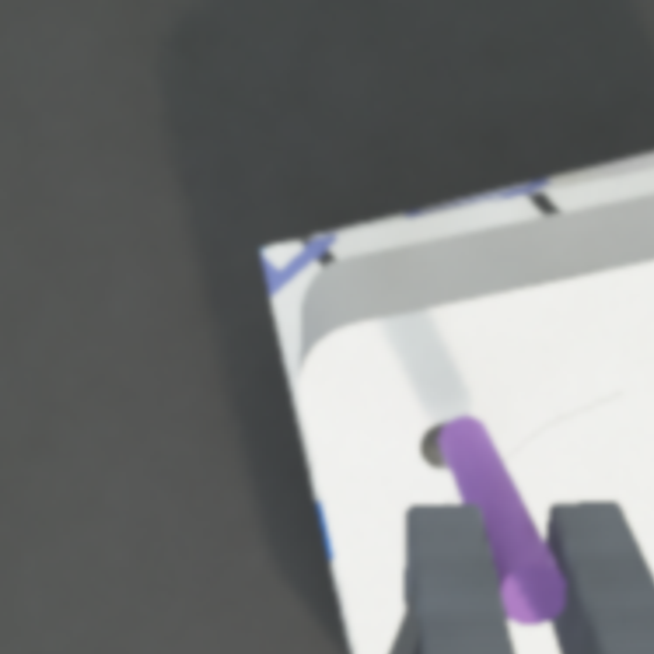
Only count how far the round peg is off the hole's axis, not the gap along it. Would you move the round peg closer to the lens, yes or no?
No
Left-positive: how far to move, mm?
2.1 mm
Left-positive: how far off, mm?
-2.1 mm
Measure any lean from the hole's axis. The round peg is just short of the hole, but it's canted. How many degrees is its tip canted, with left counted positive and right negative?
+2.3°
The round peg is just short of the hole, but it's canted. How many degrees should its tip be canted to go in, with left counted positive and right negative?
-2.3°
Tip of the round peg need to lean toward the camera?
Yes
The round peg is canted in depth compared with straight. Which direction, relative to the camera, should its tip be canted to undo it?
Toward the camera
